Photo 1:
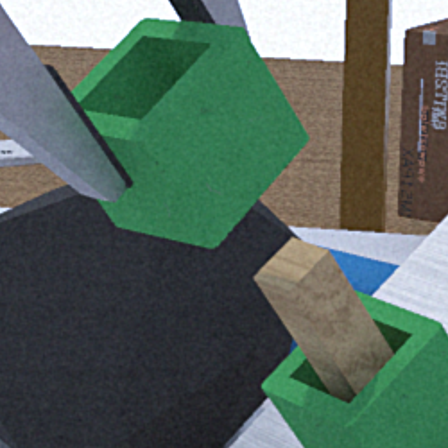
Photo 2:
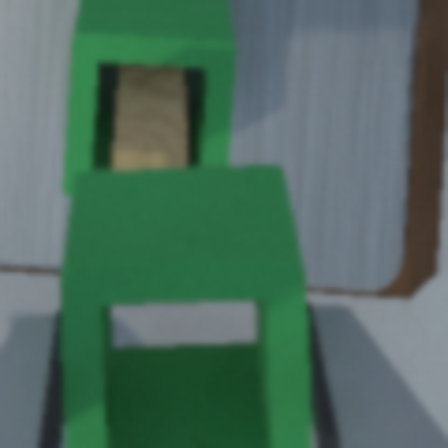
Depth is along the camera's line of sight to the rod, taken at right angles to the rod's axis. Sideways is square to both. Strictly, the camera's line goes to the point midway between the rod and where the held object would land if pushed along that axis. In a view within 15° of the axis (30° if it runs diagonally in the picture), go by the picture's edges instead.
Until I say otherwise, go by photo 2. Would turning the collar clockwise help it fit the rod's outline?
Yes.
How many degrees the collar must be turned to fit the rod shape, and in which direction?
6° clockwise
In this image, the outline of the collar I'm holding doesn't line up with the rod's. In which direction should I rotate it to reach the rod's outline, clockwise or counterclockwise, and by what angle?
Clockwise, 6°.
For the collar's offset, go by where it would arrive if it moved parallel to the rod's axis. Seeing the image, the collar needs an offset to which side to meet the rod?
The left
